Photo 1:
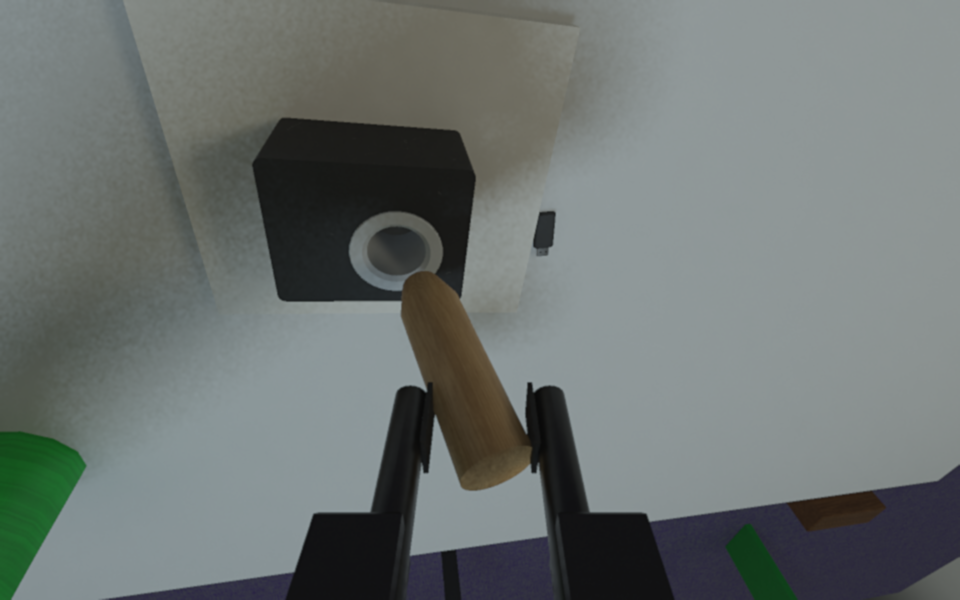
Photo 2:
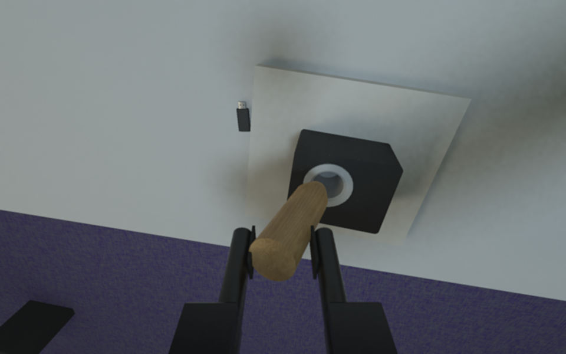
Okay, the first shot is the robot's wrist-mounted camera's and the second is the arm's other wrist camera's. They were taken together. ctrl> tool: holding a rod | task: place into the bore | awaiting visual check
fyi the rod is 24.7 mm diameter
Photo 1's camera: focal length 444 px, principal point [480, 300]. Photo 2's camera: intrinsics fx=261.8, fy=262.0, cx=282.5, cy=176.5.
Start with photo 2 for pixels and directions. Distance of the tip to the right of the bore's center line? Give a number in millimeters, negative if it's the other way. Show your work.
Tip at [316, 190], bore at [327, 186]
Gap along the axis ≈ 16.9 mm
Pushed straight in, it lands at [317, 179]
Its miss has a component of 11.0 px to the left
Scale that way ≈ 1.23 px/mm
Offset = 11.0 / 1.23 = 8.9 mm
Final answer: -8.9
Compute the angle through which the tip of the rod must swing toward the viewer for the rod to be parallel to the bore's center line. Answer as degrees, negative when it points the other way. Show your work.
Tip at [316, 190]
50 mm back along its center line: [295, 223]
If it were straight, that would be at [312, 234]
The difference has a component of 7.9 px toward the viewer
At about 1.3 px/mm, that's 7.9 / 1.3 = 6.1 mm
Its tail end leans asin(6.1 / 50) = 7° that way, so its tip points away from the viewer
Final answer: 7
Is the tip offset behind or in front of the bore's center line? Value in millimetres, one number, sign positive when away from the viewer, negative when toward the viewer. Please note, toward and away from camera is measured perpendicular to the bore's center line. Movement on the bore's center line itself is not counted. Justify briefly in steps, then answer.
Photo 2: tip at [316, 190], bore at [327, 186]
Photo 1: tip at [420, 285], bore at [396, 254]
Let g be the gap along the axis, d the offset away from photo 2's camera, and s the offset to the right in photo 2
s ≈ -9.0 mm
In photo 2 it looks 3.3 mm out along the axis: 0.51 g + 0.86 d + 0.03 s = 3.3
In photo 1 it looks 13.1 mm out along the axis: 0.54 g - 0.84 d + 0.1 s = 13.1
Solving: g = 16.8 mm, d = -5.8 mm
Final answer: -5.8
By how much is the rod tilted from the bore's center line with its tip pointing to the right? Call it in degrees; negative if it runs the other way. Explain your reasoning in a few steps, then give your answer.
Tip at [316, 190]
50 mm back along its center line: [295, 223]
If it were straight, that would be at [312, 234]
The difference has a component of 17.5 px to the left
At about 1.67 px/mm, that's 17.5 / 1.67 = 10.5 mm
Its tail end leans asin(10.5 / 50) = 12° that way, so its tip points to the right
Final answer: 12
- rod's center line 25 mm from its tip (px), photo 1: [438, 326]
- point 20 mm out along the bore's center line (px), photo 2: [327, 200]
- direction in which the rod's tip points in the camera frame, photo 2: [0.36, -0.35, 0.86]
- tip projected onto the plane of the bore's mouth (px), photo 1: [418, 263]
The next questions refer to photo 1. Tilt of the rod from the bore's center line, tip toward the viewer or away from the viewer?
toward
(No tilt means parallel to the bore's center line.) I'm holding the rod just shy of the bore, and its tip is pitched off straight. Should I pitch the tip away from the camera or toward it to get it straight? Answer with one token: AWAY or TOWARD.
AWAY
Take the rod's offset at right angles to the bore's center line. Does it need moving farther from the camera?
No.
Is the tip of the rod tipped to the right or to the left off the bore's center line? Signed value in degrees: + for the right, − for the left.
-13
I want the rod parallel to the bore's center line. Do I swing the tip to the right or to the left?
right
